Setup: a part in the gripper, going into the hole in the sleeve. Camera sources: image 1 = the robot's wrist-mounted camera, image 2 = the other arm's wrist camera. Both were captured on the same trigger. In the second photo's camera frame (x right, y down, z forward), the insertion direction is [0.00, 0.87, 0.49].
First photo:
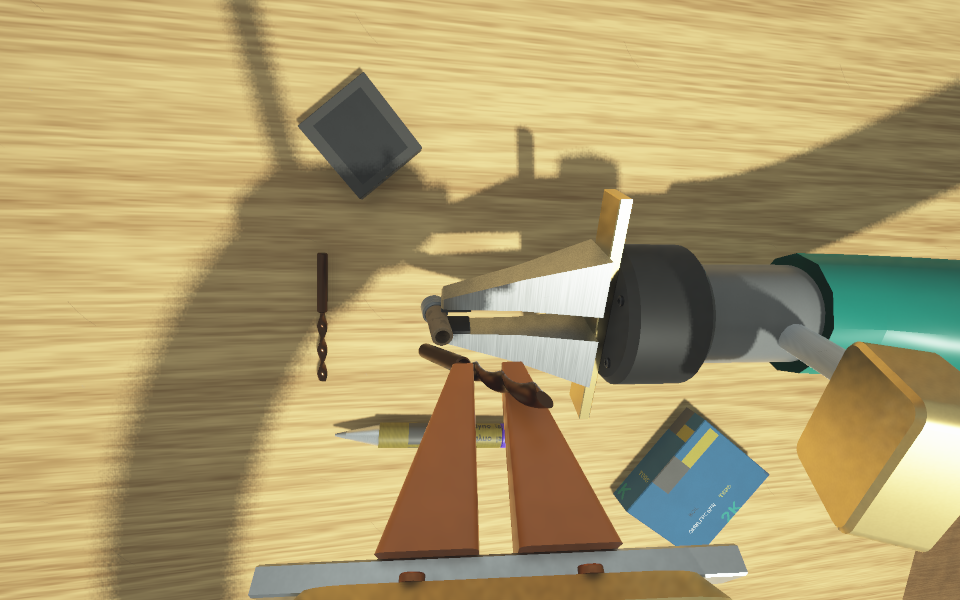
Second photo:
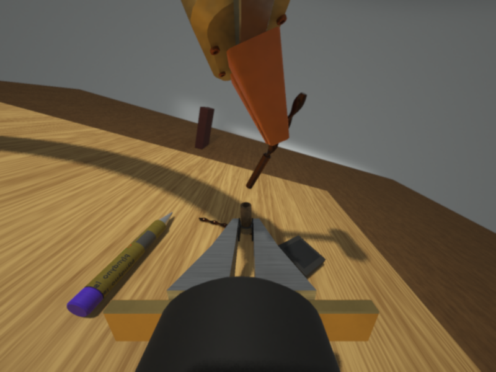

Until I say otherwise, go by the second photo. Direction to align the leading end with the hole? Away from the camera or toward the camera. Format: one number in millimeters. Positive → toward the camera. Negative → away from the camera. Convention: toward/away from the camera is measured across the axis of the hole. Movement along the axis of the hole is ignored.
9
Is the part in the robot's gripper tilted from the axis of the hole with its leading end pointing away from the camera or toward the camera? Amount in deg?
16.0 degrees away
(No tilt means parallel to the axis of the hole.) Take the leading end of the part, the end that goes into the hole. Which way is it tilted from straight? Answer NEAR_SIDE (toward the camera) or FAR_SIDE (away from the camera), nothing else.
FAR_SIDE
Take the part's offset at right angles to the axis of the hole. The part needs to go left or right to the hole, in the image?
Left
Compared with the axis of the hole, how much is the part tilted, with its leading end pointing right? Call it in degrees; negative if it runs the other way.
-22.4
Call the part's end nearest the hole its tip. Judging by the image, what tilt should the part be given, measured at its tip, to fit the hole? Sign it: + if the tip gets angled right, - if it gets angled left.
22.4°
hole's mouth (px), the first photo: (442, 337)
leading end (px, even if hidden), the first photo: (425, 350)
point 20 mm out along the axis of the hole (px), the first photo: (450, 362)
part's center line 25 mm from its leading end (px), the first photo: (449, 360)
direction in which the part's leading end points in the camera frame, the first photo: [-0.46, -0.03, 0.88]
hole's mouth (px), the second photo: (245, 204)
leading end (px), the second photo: (248, 186)
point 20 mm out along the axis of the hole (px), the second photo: (245, 185)
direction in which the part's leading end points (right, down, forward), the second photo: [-0.39, 0.66, 0.65]
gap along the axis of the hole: 13 mm
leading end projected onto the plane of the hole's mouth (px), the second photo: (248, 198)
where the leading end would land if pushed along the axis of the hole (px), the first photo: (421, 334)
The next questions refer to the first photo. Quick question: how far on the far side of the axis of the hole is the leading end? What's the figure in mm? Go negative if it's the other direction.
-4
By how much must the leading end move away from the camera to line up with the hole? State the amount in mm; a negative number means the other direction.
4
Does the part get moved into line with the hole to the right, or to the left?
right
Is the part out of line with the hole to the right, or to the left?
left
